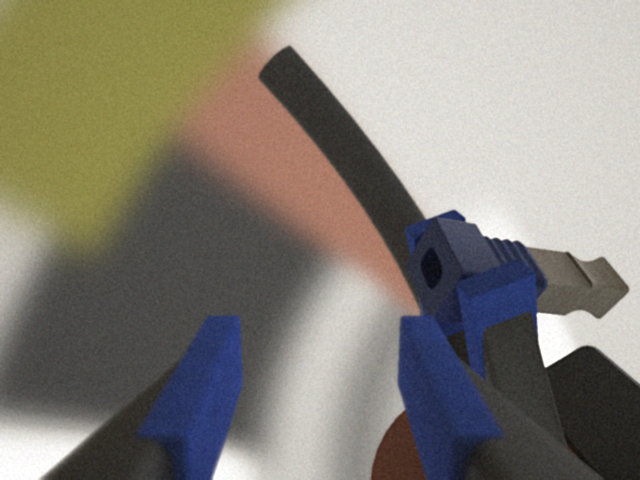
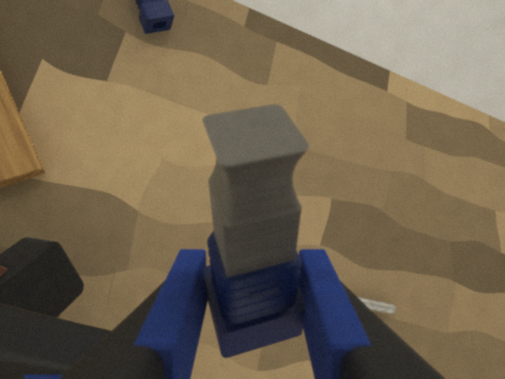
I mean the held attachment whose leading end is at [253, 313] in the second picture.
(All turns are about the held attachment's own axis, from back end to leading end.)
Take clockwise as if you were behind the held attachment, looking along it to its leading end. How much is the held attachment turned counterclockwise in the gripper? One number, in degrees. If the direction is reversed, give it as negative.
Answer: 17

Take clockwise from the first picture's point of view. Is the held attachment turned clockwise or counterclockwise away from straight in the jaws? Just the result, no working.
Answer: clockwise

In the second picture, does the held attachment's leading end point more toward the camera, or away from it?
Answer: away

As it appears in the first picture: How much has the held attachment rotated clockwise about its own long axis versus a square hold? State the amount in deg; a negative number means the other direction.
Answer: 17

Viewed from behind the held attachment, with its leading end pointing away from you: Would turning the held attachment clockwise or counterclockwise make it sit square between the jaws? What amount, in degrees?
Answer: 17 degrees clockwise
